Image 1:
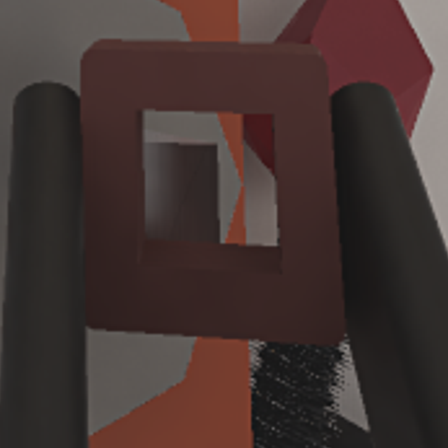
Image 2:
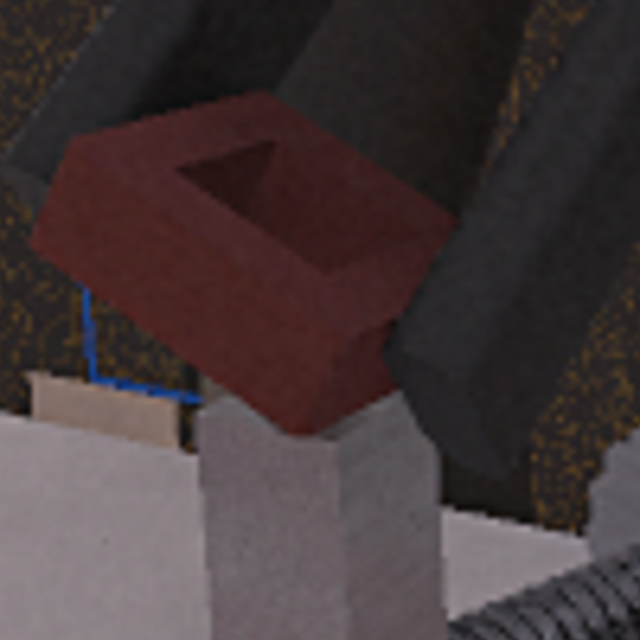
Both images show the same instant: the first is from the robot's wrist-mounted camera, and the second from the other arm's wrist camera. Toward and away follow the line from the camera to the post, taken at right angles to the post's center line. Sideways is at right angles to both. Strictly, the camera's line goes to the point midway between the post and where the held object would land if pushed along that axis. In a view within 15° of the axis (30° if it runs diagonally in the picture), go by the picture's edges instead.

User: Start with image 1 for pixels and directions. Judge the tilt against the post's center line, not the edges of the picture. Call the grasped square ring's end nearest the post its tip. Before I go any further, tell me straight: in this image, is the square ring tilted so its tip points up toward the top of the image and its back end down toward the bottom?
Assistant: Yes
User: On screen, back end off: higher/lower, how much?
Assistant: Lower, 14°
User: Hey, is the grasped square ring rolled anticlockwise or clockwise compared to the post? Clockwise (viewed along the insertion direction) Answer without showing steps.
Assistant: Anticlockwise
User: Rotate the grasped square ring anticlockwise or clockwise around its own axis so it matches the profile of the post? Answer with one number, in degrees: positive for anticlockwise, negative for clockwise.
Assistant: -3
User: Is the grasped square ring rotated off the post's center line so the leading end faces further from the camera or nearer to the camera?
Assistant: Further
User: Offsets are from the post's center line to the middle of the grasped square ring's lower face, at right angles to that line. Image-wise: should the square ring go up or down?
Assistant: Down
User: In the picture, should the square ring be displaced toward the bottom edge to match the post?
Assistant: Yes
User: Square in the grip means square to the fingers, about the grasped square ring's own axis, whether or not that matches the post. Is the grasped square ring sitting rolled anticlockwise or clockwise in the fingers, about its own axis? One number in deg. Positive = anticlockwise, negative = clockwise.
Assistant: 0
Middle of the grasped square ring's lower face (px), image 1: (208, 168)
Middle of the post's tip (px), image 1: (167, 206)
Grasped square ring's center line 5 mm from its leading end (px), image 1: (207, 179)
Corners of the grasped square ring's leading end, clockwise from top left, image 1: (91, 38), (320, 43), (338, 313), (93, 297)
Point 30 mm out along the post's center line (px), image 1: (285, 249)
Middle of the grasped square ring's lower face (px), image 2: (257, 300)
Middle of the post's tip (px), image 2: (314, 396)
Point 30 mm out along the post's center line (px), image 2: (288, 38)
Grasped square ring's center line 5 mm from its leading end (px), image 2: (280, 247)
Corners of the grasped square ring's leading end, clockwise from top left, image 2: (19, 243), (222, 179), (475, 352), (298, 445)
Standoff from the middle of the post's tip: 10 mm
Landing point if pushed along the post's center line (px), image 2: (265, 416)
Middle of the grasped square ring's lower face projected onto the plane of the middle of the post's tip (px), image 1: (176, 160)
